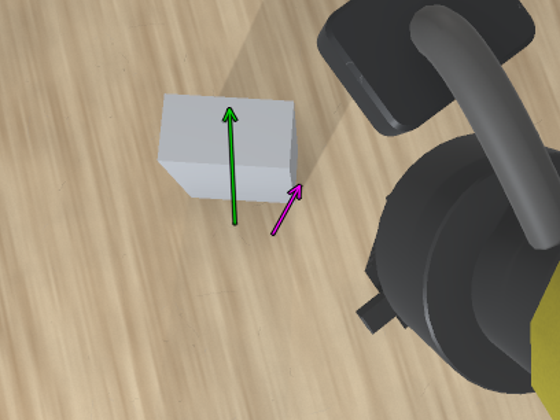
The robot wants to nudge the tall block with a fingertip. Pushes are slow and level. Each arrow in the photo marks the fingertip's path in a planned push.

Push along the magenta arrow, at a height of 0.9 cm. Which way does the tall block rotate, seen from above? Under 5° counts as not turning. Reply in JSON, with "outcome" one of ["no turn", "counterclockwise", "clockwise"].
{"outcome": "counterclockwise"}
